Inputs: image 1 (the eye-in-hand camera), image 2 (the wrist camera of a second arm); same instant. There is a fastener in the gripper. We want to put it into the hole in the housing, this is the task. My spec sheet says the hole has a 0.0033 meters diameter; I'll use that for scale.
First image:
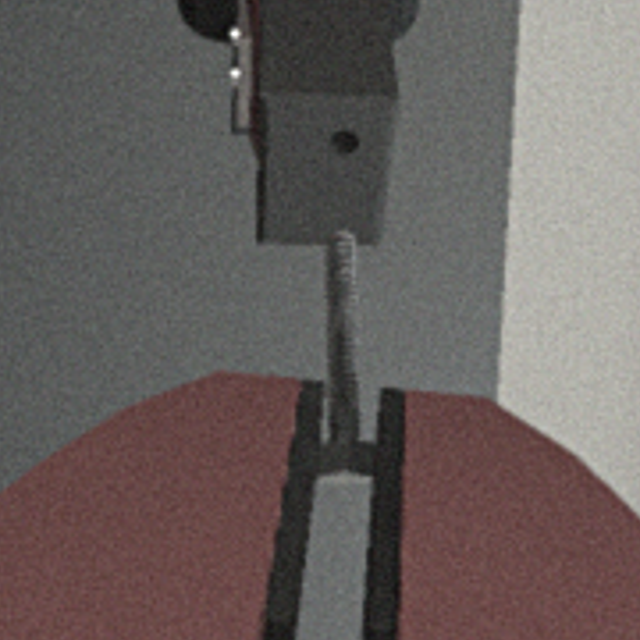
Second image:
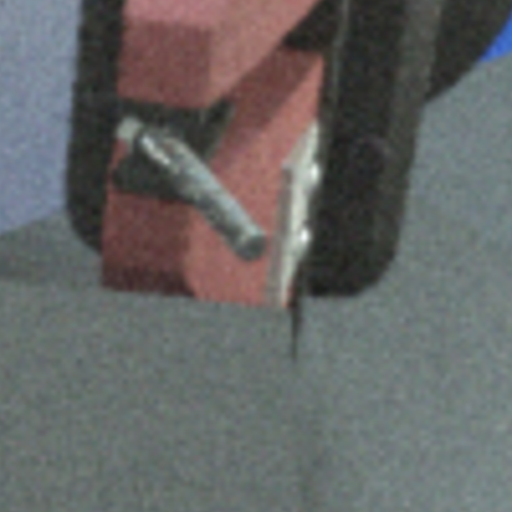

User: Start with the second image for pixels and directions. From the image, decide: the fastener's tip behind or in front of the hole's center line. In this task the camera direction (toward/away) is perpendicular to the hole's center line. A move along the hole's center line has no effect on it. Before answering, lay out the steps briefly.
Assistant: The second image: tip at (253, 248), hole at (203, 356)
The first image: tip at (338, 237), hole at (344, 142)
Let g be the gap along the axis, d the offset away from the second image's camera, and s the offset to the right in the second image
s ≈ 3.6 mm
In the second image it looks 8.8 mm out along the axis: 0.56 g - 0.83 d + 0.02 s = 8.8
In the first image it looks -1.1 mm across the axis (right is positive): -0.97 d + 0.22 s = -1.1
Solving: g = 18.5 mm, d = 2.0 mm
So: behind

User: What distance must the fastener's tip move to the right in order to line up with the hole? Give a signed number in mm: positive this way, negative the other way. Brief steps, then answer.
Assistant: Tip at (253, 248), hole at (203, 356)
Gap along the axis ≈ 18.5 mm
Pushed straight in, it lands at (255, 381)
Its miss has a component of 51.8 px to the right
Scale that way ≈ 14.26 px/mm
Offset = 51.8 / 14.26 = 3.6 mm
So: -3.6

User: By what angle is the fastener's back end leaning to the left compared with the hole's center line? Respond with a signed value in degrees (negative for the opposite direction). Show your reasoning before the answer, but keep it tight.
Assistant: Tip at (253, 248)
20 mm back along its center line: (150, 132)
If it were straight, that would be at (251, 135)
The difference has a component of 100.8 px to the left
At about 11.19 px/mm, that's 100.8 / 11.19 = 9.0 mm
Its back end leans asin(9.0 / 20) = 27° that way, so its tip points to the right
So: +27

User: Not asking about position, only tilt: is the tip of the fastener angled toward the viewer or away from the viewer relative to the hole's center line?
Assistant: away
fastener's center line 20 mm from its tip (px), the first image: (345, 462)
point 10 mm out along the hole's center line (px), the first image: (348, 206)
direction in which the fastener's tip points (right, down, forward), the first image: [-0.03, -0.92, 0.38]
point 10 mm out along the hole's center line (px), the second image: (205, 282)
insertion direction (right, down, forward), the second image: [-0.07, 0.48, -0.87]
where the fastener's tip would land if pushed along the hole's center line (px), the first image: (331, 113)
